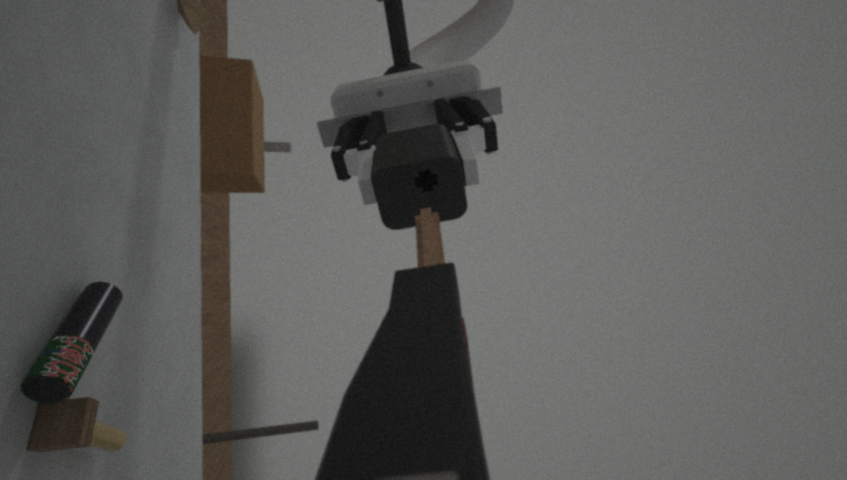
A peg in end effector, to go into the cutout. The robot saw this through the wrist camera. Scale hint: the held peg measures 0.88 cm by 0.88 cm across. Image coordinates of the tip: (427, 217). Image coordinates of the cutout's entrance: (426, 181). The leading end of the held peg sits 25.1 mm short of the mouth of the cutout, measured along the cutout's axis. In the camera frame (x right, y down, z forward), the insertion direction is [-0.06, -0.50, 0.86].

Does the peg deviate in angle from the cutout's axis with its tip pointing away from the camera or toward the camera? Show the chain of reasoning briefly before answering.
If it were straight, the peg would be seen about 27° from end-on
It's seen about 31° from end-on
Its tail end leans 31 - 27 = 4° away from the camera, so its tip points toward the camera
So: toward
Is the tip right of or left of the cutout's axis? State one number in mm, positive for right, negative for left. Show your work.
Tip at (427, 217), cutout at (426, 181)
Gap along the axis ≈ 25.1 mm
Pushed straight in, it lands at (423, 190)
Its miss has a component of 4.4 px left
Scale that way ≈ 2.34 px/mm
Offset = 4.4 / 2.34 = 1.9 mm
So: -1.9
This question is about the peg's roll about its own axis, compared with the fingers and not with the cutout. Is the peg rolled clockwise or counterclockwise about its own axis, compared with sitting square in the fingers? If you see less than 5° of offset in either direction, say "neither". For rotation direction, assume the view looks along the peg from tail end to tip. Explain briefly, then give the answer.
Across its tip, its midline runs from (417, 219) to (437, 215)
Square in the fingers, that would run from (417, 219) to (437, 215)
So it's rolled about 0°
So: neither
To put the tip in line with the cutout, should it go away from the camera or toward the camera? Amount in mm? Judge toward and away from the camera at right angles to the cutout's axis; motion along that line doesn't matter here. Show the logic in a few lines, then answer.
Tip at (427, 217), cutout at (426, 181)
Gap along the axis ≈ 25.1 mm
Pushed straight in, it lands at (423, 190)
Its miss has a component of 8.8 px away from the camera
Scale that way ≈ 2.16 px/mm
Offset = 8.8 / 2.16 = 4.1 mm
So: 4.1 mm toward
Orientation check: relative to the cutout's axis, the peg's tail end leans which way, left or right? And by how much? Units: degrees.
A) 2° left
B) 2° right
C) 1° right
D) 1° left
A
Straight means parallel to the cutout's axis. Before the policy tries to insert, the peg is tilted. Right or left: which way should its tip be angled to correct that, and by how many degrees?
Left, 2 degrees
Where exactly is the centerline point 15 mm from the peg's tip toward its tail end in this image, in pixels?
(429, 239)
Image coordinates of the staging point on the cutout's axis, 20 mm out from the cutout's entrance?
(429, 201)
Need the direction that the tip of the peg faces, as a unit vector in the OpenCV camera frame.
[-0.05, -0.56, 0.83]
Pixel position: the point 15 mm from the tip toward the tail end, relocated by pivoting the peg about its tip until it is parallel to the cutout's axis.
(430, 237)
